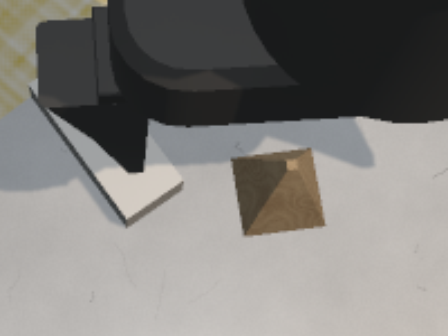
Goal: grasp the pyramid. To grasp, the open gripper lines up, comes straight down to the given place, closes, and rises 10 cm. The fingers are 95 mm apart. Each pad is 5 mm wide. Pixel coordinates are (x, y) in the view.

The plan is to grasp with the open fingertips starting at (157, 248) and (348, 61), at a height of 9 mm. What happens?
It slips out as the fingers close.
